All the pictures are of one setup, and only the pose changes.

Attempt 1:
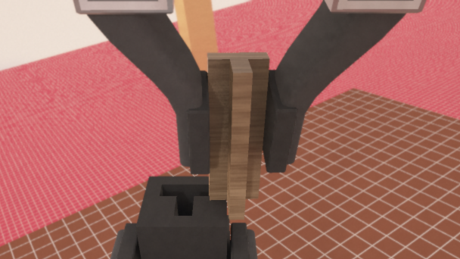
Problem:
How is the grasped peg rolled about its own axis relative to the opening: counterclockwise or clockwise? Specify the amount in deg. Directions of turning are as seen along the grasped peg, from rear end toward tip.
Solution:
counterclockwise, 3°
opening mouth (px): (184, 199)
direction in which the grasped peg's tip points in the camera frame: [-0.01, 0.79, 0.61]

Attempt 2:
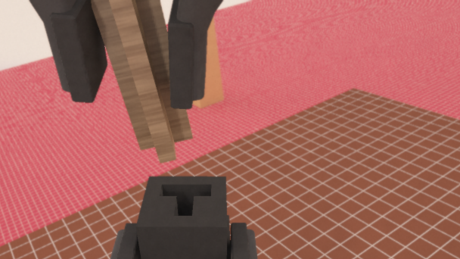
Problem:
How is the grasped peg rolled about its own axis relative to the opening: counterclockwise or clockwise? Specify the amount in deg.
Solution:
counterclockwise, 8°
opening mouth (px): (184, 199)
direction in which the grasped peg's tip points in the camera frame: [0.17, 0.78, 0.60]

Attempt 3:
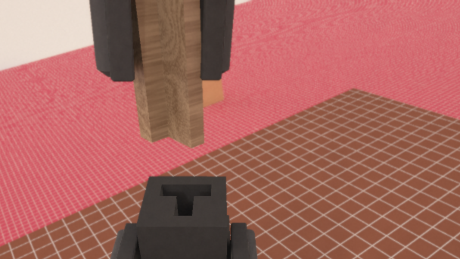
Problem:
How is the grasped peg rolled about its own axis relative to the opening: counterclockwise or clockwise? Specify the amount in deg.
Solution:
counterclockwise, 43°
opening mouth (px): (184, 199)
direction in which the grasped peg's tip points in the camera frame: [0.01, 0.83, 0.56]

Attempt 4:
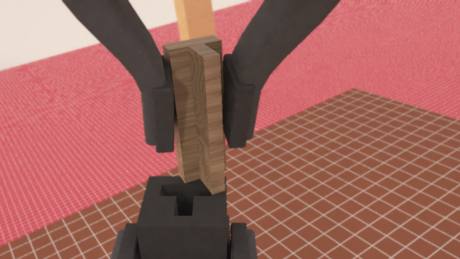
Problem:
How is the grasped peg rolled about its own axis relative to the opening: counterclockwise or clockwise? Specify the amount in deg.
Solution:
counterclockwise, 26°
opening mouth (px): (184, 199)
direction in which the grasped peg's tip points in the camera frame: [0.04, 0.77, 0.64]

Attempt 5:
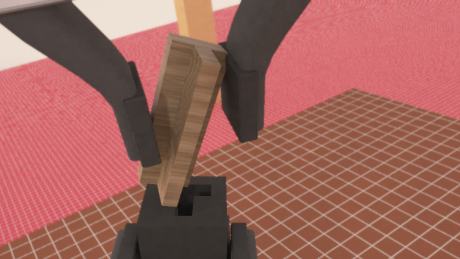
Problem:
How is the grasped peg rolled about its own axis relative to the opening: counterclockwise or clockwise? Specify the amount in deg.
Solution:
counterclockwise, 15°
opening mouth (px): (184, 199)
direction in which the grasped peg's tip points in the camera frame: [-0.30, 0.75, 0.59]

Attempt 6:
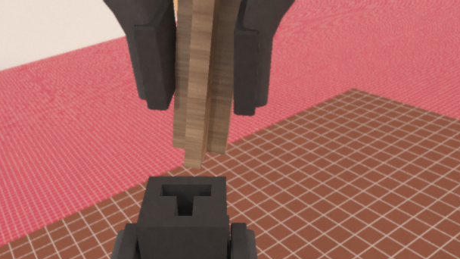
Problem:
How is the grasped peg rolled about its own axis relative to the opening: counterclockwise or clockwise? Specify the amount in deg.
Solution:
clockwise, 8°
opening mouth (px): (184, 199)
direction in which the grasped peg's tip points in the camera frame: [-0.11, 0.82, 0.57]

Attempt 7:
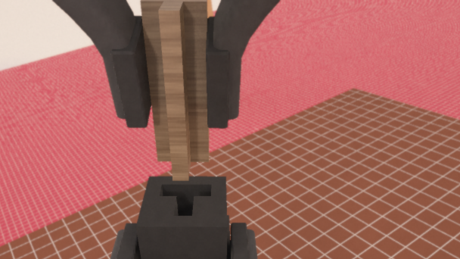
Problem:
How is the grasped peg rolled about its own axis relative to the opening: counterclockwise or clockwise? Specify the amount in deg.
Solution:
0°
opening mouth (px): (184, 199)
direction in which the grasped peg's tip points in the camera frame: [-0.01, 0.79, 0.61]

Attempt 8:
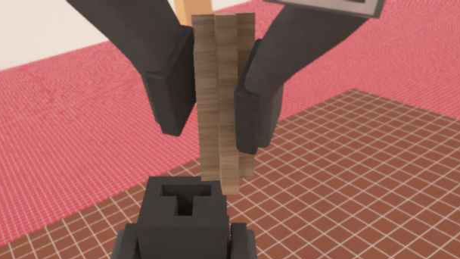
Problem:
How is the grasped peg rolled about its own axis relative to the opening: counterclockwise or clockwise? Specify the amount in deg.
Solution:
counterclockwise, 4°
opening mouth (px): (184, 199)
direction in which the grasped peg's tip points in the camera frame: [0.03, 0.88, 0.47]
